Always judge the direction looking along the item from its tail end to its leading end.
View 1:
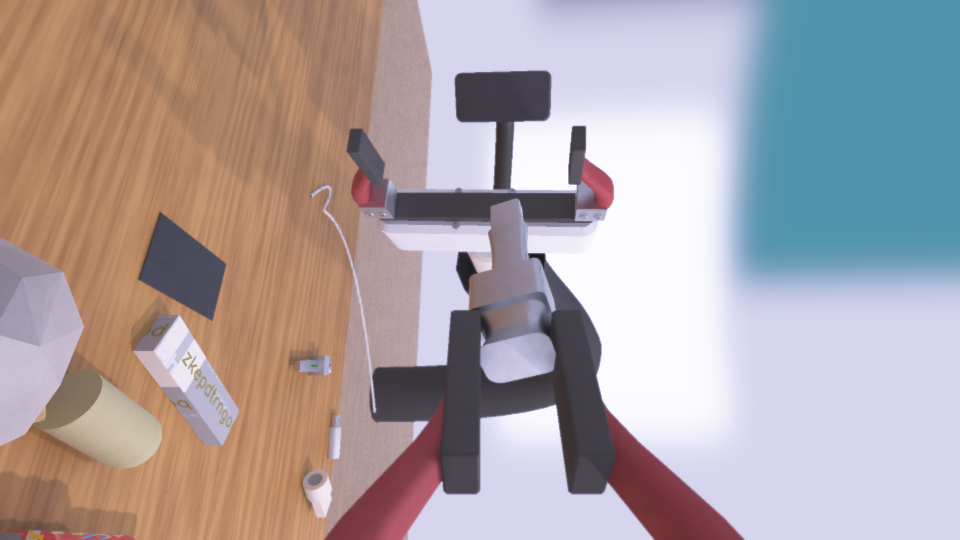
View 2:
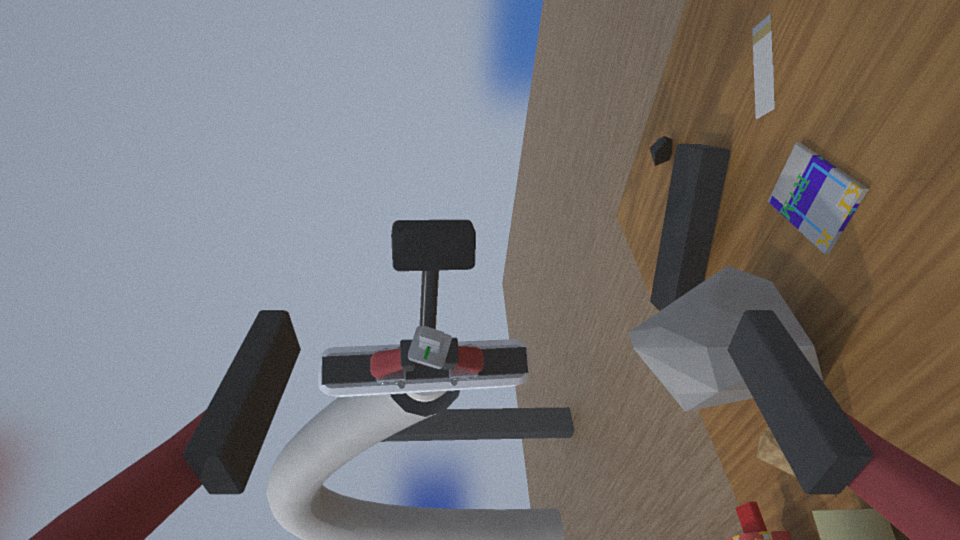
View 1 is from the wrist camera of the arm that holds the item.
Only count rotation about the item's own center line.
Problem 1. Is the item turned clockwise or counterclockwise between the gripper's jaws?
counterclockwise
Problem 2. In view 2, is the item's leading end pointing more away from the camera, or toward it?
toward
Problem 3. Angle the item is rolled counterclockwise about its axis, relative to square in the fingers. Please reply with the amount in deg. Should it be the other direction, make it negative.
19
